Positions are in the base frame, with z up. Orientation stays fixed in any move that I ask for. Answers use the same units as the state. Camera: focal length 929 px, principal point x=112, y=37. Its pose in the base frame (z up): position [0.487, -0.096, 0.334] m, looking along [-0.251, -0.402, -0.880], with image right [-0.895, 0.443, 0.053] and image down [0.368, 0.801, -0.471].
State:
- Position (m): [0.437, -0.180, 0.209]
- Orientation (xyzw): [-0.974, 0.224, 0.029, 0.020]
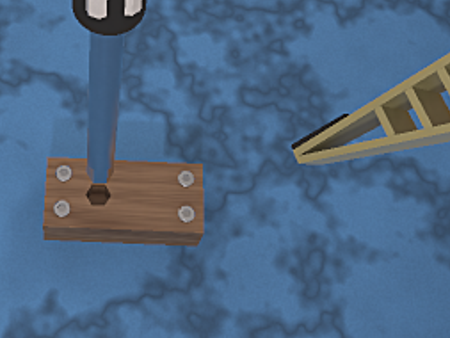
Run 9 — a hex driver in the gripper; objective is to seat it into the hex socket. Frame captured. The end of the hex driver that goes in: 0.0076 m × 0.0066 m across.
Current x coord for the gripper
0.437
